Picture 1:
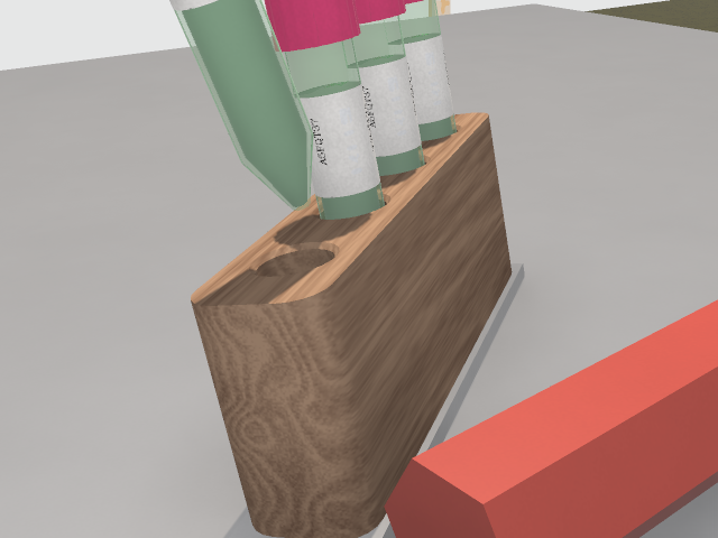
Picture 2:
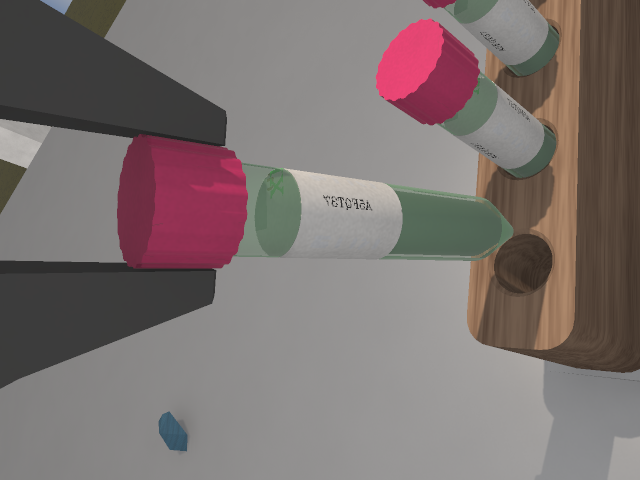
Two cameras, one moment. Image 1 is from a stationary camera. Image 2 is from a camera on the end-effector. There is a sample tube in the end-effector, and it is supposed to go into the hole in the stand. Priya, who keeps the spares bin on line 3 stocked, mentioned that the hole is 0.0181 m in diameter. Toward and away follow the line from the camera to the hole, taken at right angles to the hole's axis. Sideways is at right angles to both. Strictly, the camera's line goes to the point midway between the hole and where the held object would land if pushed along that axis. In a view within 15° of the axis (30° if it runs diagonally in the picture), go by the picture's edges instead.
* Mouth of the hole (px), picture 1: (294, 258)
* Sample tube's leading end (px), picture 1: (301, 205)
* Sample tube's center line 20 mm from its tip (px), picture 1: (268, 127)
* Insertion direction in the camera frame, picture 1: [0.19, 0.92, 0.33]
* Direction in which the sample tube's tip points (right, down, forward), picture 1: [0.32, 0.81, 0.50]
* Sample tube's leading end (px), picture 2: (506, 231)
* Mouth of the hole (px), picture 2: (519, 262)
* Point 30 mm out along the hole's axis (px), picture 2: (459, 233)
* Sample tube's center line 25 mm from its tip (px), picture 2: (449, 226)
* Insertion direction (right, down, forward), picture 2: [0.76, 0.27, 0.60]
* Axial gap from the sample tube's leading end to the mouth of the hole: 10.3 mm
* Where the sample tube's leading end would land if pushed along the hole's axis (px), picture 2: (525, 241)
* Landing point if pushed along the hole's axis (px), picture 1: (310, 248)

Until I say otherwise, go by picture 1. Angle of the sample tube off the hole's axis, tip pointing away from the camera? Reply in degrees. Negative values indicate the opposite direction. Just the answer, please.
+10

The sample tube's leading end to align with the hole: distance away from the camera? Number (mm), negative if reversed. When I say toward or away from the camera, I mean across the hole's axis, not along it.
-4.9

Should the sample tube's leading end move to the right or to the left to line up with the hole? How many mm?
4.1 mm left
